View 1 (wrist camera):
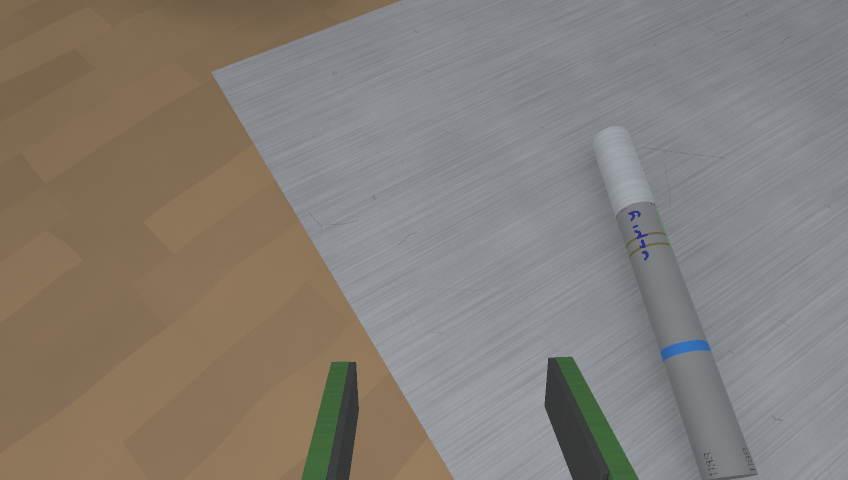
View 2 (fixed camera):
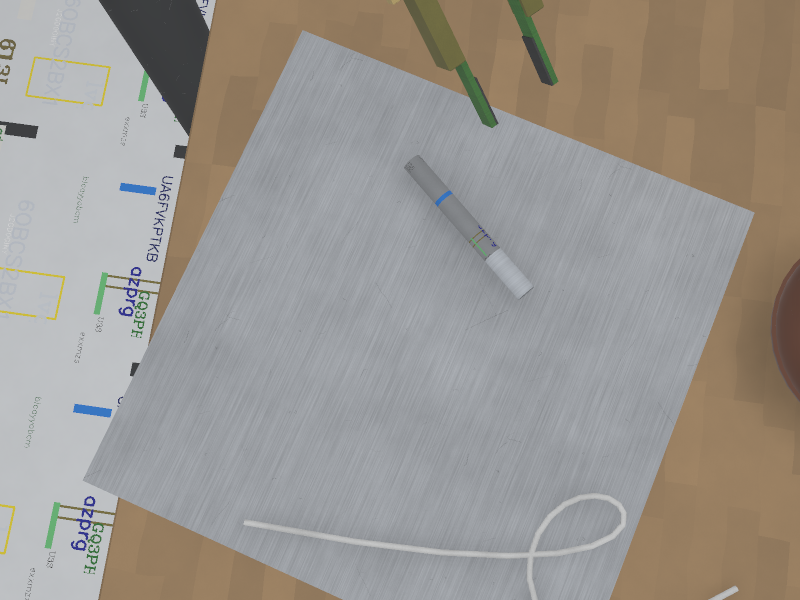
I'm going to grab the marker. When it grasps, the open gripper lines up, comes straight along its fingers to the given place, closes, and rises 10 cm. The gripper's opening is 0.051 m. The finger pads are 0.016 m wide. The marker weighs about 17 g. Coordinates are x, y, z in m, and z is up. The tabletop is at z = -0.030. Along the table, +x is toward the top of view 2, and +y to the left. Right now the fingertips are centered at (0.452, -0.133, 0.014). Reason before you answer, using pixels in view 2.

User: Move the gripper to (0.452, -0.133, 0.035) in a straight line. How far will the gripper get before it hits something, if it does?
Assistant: Path of the gripper's tip: (520, 103) to (524, 91)
Height above the table: 0.044 m to 0.065 m
Nothing is in the way.
Answer: All the way
